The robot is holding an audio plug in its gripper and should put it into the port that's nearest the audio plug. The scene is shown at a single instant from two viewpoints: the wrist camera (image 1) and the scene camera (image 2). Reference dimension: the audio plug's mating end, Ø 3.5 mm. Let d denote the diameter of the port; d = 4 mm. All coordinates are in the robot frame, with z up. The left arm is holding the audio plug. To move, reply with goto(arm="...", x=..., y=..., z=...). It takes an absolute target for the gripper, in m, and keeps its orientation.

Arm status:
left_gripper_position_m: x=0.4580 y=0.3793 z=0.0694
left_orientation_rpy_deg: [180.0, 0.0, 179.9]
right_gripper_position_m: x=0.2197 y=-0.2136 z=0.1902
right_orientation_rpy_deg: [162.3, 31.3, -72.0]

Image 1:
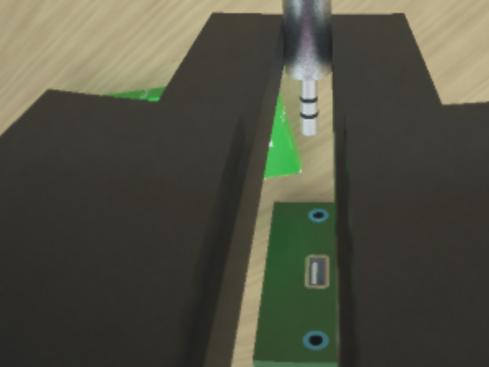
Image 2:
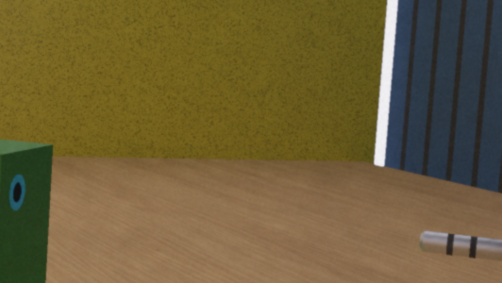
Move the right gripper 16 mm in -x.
goto(arm="right", x=0.2037, y=-0.2136, z=0.1902)

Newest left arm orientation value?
[180.0, 0.0, 179.9]
